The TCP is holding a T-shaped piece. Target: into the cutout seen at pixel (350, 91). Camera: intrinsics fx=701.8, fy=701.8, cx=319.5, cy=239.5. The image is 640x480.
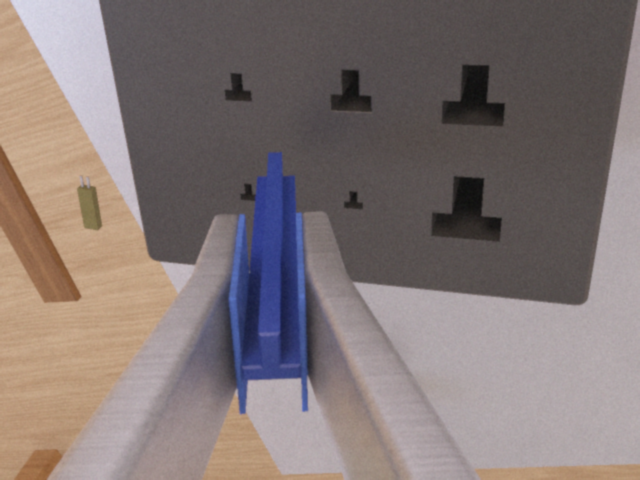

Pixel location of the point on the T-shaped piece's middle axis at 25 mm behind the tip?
(274, 215)

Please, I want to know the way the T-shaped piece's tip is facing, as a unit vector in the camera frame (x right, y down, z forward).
[-0.04, -0.49, 0.87]

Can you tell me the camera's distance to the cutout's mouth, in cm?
17.6 cm

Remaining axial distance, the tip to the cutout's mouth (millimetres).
14.0 mm

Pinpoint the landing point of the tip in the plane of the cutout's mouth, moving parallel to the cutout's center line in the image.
(292, 148)

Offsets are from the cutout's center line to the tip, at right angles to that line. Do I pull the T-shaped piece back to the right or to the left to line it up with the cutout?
right

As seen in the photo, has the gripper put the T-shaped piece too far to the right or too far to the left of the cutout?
It has put it too far to the left.

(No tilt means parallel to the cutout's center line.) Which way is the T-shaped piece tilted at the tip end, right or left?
Left

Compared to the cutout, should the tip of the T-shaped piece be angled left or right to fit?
Right.

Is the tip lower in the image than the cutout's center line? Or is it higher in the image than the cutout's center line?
Lower

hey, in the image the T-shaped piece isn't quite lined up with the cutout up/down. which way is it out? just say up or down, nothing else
down

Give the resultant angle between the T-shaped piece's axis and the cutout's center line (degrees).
18°

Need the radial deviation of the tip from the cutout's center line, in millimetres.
22.5 mm
